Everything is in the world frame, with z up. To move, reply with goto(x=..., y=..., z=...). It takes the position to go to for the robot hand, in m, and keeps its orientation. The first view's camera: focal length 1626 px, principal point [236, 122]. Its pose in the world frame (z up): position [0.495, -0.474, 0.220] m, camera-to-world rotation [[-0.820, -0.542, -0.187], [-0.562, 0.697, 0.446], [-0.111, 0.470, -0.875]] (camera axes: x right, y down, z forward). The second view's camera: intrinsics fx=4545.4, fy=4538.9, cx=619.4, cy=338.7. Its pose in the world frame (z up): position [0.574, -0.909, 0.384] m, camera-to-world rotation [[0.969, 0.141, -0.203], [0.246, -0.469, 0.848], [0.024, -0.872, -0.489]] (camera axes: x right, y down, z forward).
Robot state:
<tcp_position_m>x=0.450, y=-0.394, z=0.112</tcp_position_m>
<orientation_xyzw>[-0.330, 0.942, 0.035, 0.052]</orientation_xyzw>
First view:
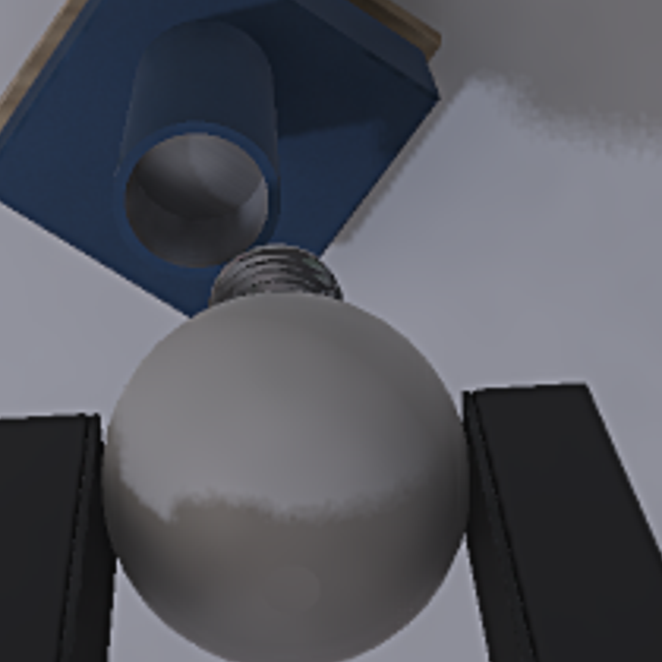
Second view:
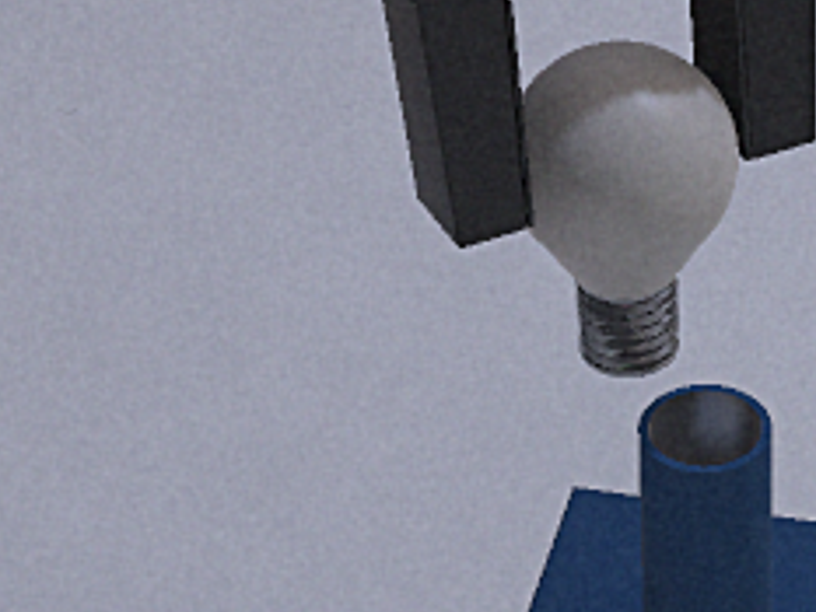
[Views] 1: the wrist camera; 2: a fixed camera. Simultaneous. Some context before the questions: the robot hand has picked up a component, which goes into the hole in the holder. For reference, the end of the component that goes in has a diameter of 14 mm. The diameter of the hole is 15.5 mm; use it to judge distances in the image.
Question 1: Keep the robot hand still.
goto(x=0.450, y=-0.394, z=0.112)
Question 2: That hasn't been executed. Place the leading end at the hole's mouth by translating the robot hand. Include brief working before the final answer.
Now at x=0.450, y=-0.394, z=0.112
Move by x=0.010, y=0.002, z=-0.012
x: 0.450 + 0.010 = 0.460
y: -0.394 + 0.002 = -0.392
z: 0.112 - 0.012 = 0.100
Answer: goto(x=0.460, y=-0.392, z=0.100)
